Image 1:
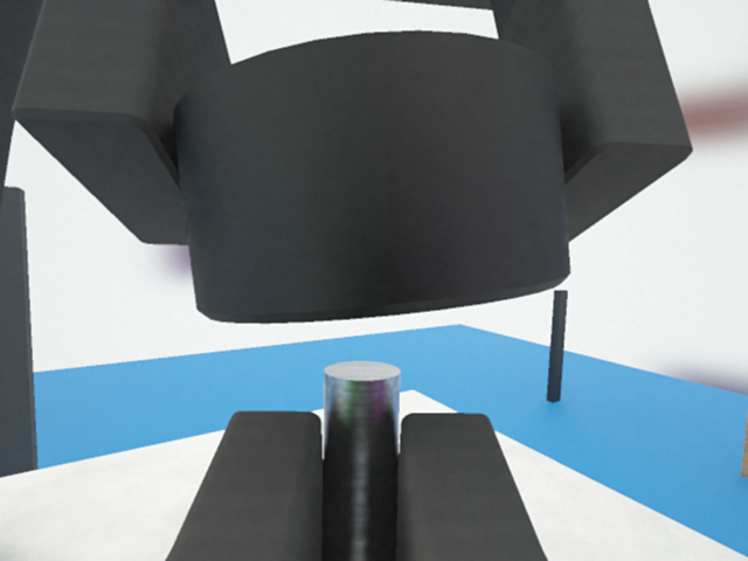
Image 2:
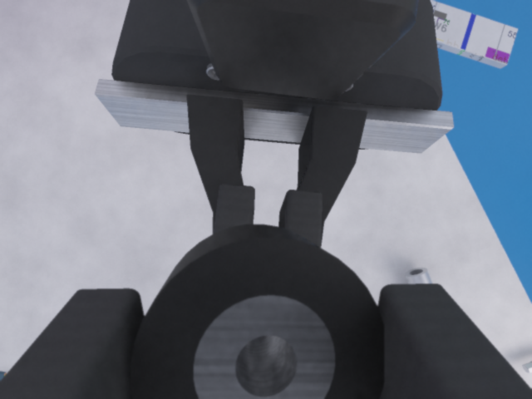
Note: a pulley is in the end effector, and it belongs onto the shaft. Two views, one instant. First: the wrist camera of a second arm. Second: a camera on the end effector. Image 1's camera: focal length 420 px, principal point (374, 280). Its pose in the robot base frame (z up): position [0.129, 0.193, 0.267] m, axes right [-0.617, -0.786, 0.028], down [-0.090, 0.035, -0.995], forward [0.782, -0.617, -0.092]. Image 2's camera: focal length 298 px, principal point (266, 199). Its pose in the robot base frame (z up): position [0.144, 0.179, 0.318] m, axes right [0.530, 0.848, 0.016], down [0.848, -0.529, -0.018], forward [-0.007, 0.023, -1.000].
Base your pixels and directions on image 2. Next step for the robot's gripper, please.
Tilt the pulley's tail end 7° to the left, pivoting on its leading end. Move the pulley 2 mm to the right and 2 mm away from the viewer. Then guide it straight on.
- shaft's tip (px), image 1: (362, 369)
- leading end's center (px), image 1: (382, 293)
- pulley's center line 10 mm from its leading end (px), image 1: (372, 193)
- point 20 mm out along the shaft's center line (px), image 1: (365, 179)
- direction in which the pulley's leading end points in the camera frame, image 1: [0.10, 0.99, 0.05]
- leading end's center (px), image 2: (254, 314)
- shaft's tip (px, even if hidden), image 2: (262, 308)
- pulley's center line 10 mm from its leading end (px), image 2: (260, 341)
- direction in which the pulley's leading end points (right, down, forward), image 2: [-0.14, -0.03, 0.99]
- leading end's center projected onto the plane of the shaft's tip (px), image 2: (254, 298)
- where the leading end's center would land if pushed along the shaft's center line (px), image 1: (381, 375)
